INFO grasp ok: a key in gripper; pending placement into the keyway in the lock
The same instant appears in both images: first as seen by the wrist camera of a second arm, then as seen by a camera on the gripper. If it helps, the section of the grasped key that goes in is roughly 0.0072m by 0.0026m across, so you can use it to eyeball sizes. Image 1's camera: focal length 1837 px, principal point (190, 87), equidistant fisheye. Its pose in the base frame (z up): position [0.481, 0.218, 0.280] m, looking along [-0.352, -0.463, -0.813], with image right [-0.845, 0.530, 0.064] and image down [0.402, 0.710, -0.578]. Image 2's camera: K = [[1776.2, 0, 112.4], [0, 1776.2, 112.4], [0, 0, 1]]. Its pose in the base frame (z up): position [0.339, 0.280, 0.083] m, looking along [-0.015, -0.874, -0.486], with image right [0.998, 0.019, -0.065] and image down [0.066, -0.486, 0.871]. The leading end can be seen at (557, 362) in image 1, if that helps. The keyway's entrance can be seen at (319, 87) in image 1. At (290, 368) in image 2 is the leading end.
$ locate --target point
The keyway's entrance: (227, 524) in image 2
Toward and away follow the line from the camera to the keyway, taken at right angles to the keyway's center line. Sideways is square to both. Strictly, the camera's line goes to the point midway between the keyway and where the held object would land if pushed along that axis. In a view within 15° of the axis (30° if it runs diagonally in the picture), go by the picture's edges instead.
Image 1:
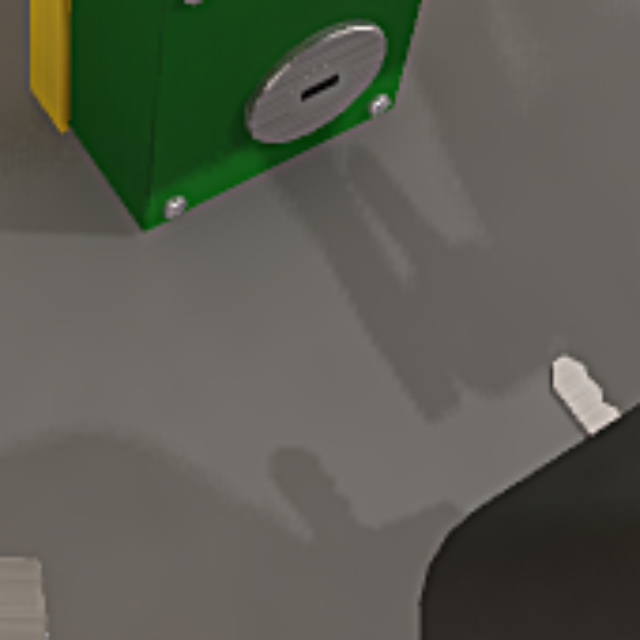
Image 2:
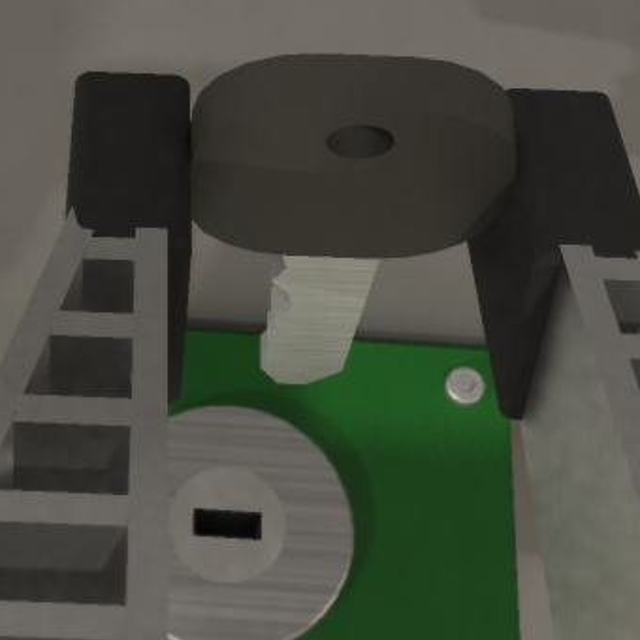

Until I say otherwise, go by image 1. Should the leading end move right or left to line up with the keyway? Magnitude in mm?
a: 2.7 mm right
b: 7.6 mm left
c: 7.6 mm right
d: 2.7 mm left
d
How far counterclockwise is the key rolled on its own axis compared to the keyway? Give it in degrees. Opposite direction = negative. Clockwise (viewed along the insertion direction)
2
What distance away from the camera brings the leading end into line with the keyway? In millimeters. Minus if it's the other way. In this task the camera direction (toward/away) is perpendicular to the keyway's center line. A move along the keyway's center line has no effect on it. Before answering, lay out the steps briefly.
Image 1: leading end at (557, 362), keyway at (319, 87)
Image 2: leading end at (290, 368), keyway at (227, 524)
Let g be the gap along the axis, d the offset away from image 1's camera, and s the offset to the right in image 1
s ≈ 2.7 mm
In image 1 it looks 56.5 mm out along the axis: 0.91 g + 0.42 d = 56.5
In image 2 it looks 1.7 mm across the axis (right is positive): -0.64 d - 0.77 s = 1.7
Solving: g = 64.8 mm, d = -5.9 mm
Answer: 5.9
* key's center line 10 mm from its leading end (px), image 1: (595, 412)
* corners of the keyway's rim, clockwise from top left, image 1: (302, 91), (339, 73), (337, 83), (300, 101)
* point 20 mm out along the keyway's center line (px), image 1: (387, 172)
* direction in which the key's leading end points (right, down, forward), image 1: [-0.53, -0.72, 0.45]
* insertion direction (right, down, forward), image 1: [-0.53, -0.71, 0.46]
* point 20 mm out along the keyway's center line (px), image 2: (242, 468)
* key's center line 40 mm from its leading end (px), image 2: (360, 109)
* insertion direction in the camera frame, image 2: [-0.02, 0.49, 0.87]
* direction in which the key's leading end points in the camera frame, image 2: [-0.02, 0.50, 0.86]
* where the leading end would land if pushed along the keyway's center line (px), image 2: (227, 581)
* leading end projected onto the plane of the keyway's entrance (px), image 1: (323, 66)
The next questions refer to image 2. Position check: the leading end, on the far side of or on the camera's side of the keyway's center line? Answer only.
camera's side
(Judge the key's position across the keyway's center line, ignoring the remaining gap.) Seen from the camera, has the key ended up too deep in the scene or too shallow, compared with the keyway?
Too shallow
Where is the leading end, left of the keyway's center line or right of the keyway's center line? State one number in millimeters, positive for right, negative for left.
1.7
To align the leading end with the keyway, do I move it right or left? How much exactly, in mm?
left, 1.7 mm
